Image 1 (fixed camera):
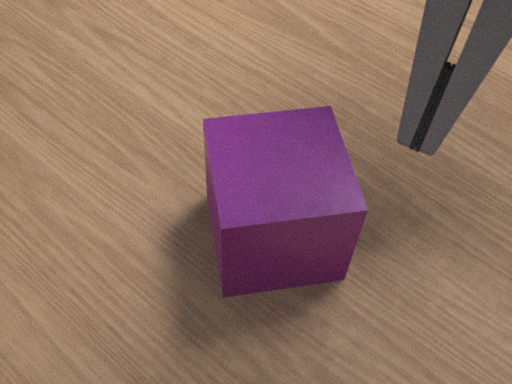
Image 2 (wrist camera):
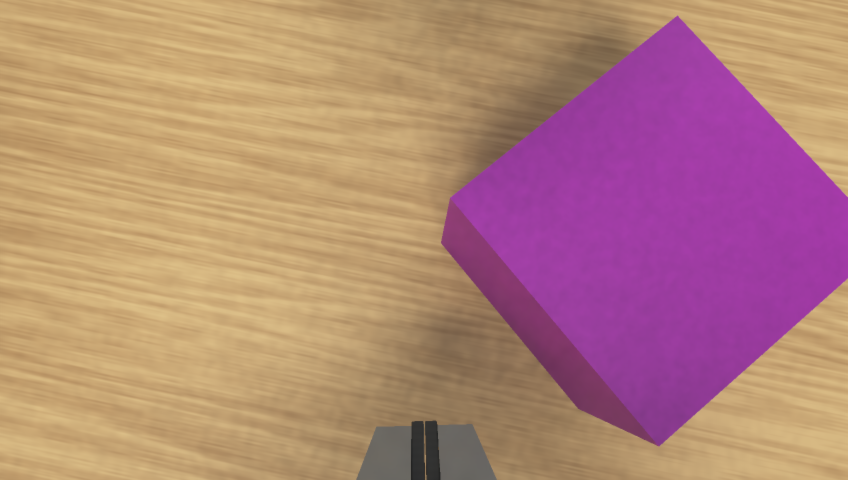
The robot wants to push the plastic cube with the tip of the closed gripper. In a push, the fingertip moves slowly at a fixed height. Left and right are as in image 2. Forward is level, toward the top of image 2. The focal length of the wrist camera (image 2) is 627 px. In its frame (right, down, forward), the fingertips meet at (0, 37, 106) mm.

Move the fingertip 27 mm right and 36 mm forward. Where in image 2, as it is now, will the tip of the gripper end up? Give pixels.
(579, 247)

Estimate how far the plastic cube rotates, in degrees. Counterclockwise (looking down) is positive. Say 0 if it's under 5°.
-14

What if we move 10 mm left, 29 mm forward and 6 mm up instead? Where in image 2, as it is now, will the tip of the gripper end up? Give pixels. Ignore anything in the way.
(365, 287)
